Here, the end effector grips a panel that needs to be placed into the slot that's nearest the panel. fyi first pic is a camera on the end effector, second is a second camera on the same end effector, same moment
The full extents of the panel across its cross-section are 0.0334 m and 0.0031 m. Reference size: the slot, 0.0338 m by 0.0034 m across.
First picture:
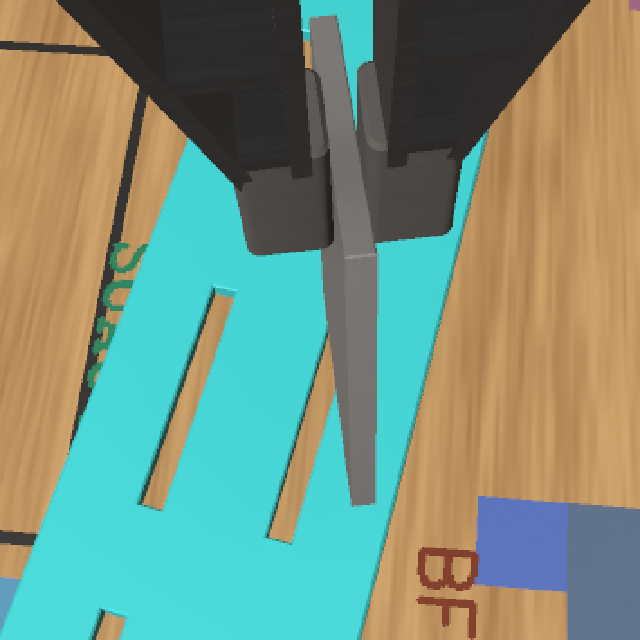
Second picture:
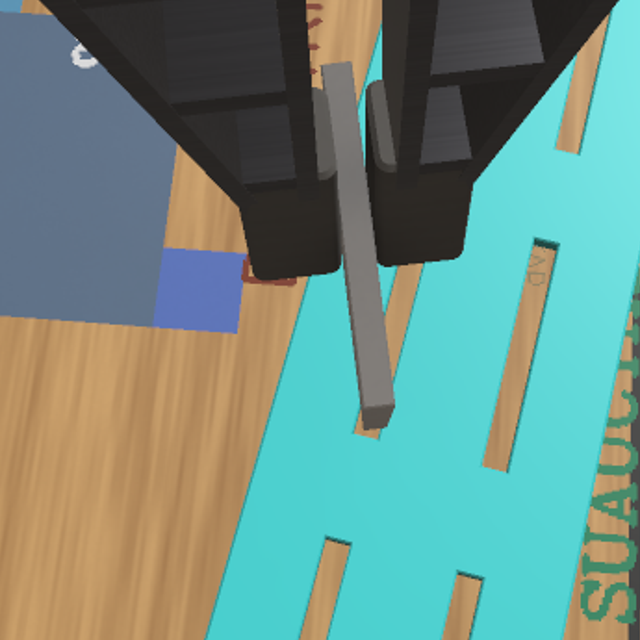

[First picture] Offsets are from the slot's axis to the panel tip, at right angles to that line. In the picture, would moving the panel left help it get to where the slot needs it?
Yes
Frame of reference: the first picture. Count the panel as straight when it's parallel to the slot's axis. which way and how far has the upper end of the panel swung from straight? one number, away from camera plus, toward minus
+10°
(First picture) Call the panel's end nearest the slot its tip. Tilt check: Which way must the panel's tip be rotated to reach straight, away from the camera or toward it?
The tip must be rotated 10° away from the camera.
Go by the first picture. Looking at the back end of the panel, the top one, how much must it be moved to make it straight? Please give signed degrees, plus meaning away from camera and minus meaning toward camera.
-10°
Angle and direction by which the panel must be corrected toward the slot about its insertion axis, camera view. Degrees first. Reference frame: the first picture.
22° clockwise
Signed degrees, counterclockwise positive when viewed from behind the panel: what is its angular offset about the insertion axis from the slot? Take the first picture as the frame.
+22
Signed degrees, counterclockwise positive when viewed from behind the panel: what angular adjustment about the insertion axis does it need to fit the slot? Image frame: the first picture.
-22
